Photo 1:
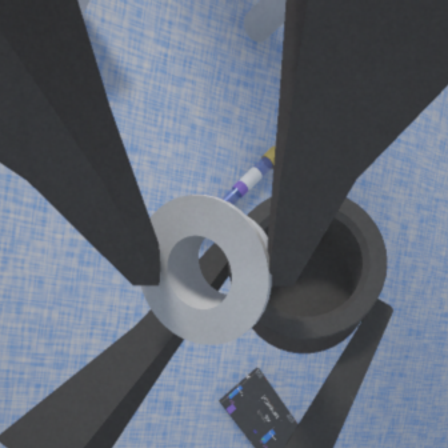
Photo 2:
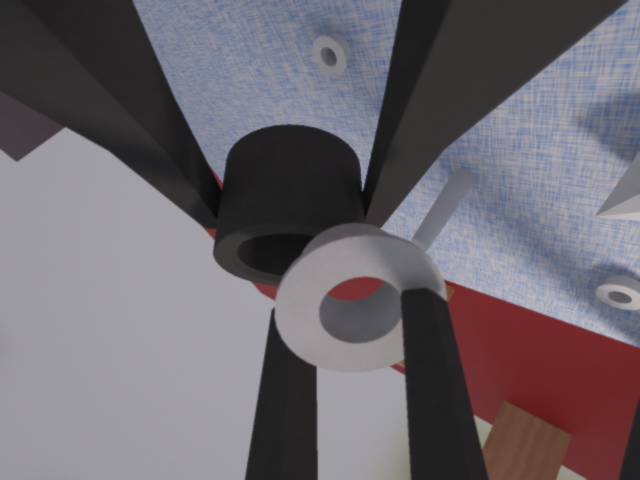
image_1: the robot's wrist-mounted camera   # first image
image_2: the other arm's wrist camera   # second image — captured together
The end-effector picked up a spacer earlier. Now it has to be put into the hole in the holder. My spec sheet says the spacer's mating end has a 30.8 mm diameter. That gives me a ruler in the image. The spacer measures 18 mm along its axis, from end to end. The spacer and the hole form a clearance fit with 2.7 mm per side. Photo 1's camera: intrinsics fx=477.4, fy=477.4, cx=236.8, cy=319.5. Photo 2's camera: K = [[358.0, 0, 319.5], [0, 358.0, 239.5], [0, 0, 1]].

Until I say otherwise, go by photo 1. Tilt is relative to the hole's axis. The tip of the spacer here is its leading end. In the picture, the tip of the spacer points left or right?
right
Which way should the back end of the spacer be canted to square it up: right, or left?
It should be canted right.
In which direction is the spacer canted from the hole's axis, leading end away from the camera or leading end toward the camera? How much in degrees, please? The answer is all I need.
26 deg away
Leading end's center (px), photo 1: (227, 262)
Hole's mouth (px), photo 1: (306, 260)
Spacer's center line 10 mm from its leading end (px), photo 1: (211, 268)
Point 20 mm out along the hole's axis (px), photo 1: (308, 237)
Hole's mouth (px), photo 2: (291, 261)
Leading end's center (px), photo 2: (351, 271)
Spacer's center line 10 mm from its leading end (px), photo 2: (356, 293)
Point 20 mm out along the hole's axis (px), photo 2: (289, 320)
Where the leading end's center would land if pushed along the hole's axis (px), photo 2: (349, 239)
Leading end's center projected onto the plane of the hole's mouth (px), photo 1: (231, 271)
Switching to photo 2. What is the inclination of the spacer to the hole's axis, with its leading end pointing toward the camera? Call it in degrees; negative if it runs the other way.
-34
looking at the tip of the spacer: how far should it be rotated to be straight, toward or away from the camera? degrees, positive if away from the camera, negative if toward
-34°
